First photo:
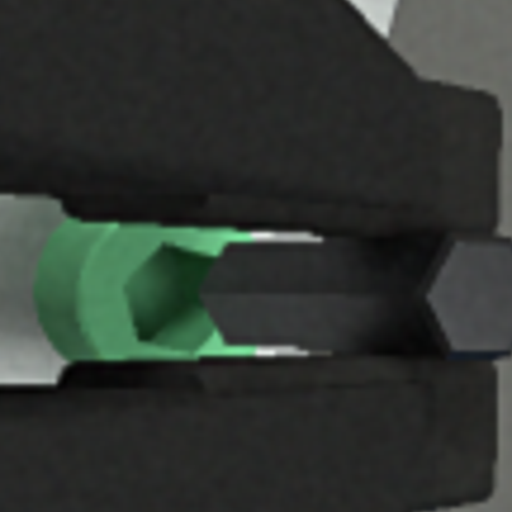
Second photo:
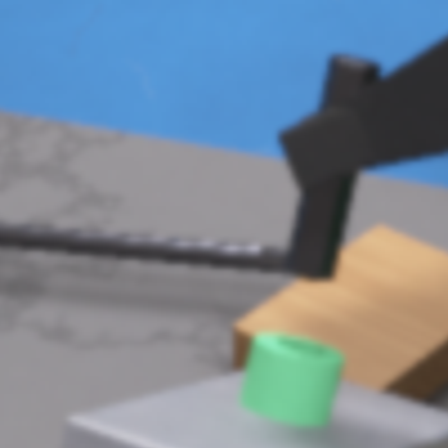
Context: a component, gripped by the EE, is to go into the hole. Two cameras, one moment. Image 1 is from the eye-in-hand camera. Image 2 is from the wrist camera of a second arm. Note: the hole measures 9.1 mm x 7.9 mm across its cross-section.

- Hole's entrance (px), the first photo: [178, 299]
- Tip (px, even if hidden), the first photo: [251, 293]
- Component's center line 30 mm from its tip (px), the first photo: [440, 296]
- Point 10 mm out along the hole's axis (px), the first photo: [226, 309]
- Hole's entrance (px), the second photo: [300, 345]
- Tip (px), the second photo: [308, 276]
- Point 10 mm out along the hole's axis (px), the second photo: [314, 287]
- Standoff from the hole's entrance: 11.7 mm
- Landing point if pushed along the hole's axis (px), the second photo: [291, 345]
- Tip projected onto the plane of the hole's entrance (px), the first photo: [194, 282]
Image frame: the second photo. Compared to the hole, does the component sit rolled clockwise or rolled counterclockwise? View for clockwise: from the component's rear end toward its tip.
Counterclockwise
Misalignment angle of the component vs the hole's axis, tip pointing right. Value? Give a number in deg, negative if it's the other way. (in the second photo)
1
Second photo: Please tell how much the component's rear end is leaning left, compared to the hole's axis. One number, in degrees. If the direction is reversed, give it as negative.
1
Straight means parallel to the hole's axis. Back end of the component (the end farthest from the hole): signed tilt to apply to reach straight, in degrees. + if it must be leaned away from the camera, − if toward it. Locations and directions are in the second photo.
4°
